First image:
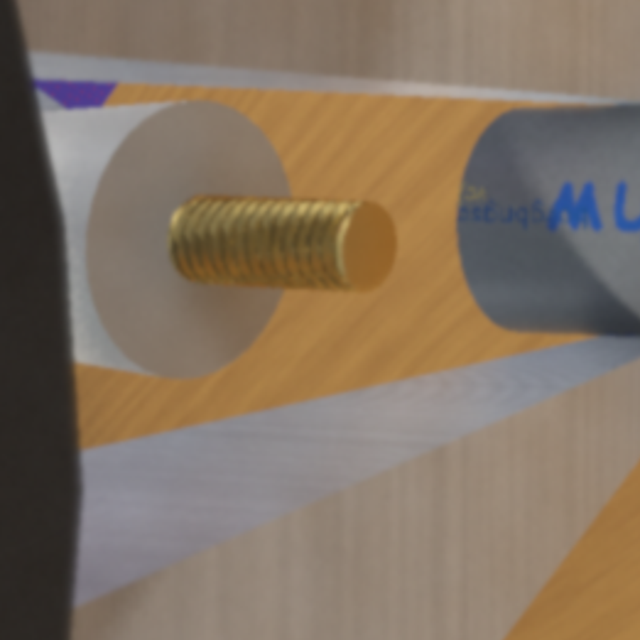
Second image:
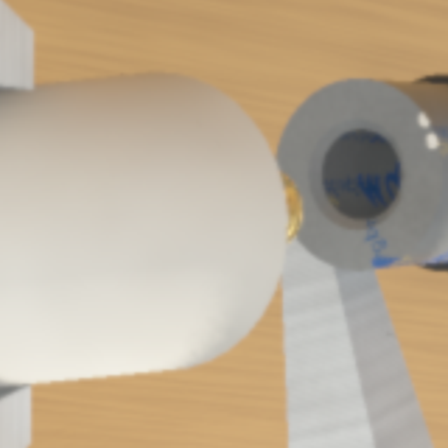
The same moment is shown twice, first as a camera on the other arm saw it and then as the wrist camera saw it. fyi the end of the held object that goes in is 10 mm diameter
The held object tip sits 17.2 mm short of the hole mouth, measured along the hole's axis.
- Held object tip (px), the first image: x=370, y=247
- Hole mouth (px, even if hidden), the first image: x=526, y=219
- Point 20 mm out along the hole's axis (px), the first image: x=368, y=217
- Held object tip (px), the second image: x=267, y=209
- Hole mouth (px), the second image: x=356, y=174
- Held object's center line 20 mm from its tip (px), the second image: x=170, y=219
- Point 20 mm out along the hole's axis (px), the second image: x=269, y=176
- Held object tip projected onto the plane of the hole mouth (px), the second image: x=341, y=205
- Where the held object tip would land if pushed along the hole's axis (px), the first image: x=508, y=249

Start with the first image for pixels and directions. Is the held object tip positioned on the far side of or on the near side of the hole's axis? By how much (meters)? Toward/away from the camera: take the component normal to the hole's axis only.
0.0030 m to the near side

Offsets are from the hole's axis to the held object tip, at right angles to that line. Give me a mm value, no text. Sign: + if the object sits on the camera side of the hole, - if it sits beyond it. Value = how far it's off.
3.0

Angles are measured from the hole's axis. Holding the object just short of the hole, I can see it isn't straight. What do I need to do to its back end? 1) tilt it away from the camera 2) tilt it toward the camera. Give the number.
1
